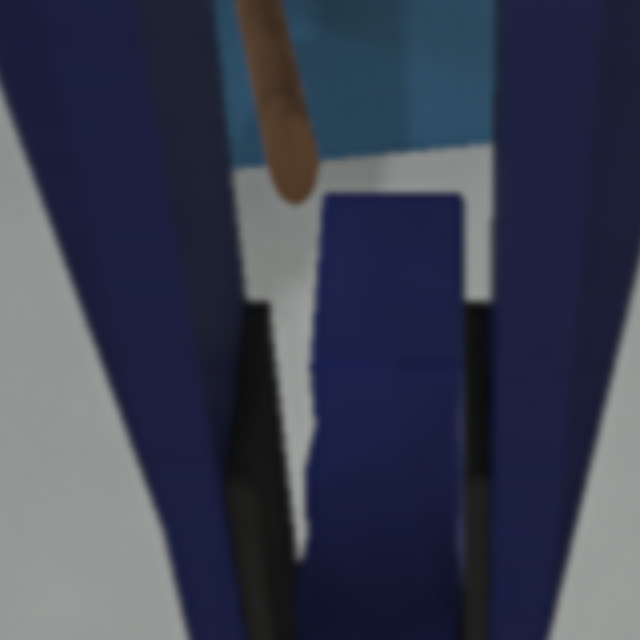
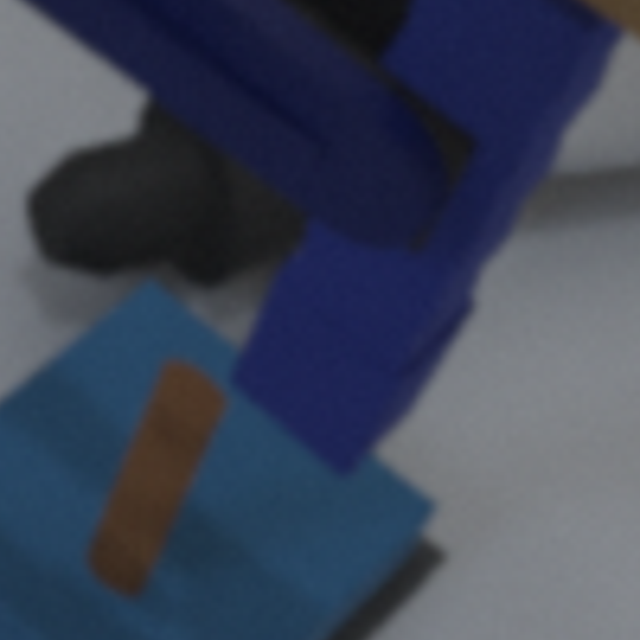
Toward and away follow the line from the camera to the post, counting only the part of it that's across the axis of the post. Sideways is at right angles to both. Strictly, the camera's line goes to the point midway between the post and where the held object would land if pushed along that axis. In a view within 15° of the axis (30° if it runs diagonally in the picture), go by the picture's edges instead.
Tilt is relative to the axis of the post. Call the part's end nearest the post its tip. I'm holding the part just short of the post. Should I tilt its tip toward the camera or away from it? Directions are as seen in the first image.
Away from the camera.
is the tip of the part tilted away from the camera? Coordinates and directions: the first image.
no
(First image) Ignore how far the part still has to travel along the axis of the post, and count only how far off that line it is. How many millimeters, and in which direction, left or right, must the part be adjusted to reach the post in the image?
5.2 mm, left
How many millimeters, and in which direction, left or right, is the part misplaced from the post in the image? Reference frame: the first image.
5.2 mm, right
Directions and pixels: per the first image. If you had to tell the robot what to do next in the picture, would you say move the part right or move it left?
I'd say move it left.
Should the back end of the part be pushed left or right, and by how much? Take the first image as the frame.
Right, 10°
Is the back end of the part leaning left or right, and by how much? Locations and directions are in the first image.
Left, 10°
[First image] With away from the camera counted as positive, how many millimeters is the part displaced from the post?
9.0 mm
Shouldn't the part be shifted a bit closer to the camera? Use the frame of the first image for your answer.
Yes
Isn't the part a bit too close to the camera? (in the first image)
No
